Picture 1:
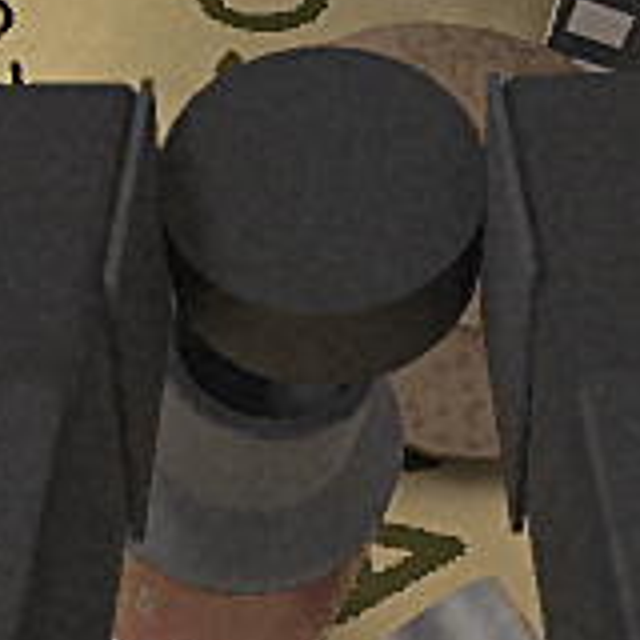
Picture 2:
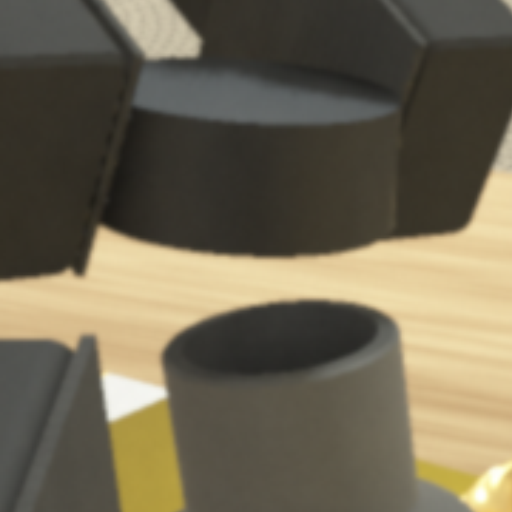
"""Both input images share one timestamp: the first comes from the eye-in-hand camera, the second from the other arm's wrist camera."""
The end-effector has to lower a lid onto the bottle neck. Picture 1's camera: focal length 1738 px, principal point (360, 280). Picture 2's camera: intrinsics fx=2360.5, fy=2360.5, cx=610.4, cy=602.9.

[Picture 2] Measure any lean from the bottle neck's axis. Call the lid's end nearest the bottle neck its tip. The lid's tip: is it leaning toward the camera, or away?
toward
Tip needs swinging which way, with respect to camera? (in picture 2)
Away from the camera.
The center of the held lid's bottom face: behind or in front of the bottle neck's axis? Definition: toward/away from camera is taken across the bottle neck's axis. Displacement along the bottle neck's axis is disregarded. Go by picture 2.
in front
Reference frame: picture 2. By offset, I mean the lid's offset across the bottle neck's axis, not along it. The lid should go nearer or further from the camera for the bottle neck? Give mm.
Further, 2.6 mm.
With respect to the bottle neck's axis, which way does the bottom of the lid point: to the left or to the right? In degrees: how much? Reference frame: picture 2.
left, 10 deg
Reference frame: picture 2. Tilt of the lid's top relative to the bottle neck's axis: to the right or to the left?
right
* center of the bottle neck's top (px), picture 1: (270, 330)
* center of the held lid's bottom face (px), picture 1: (324, 251)
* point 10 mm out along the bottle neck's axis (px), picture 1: (285, 275)
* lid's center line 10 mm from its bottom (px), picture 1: (322, 181)
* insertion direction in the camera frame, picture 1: [-0.17, 0.50, 0.85]
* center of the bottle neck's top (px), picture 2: (280, 338)
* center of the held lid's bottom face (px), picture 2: (240, 217)
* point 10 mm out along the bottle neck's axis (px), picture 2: (265, 232)
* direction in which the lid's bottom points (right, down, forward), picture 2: [-0.10, 0.92, 0.39]
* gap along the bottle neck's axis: 12.3 mm
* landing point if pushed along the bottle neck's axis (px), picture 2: (259, 350)
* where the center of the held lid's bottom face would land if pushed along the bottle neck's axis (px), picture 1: (304, 320)
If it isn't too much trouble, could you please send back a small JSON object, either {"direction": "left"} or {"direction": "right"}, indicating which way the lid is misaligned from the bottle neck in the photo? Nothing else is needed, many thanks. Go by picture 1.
{"direction": "right"}
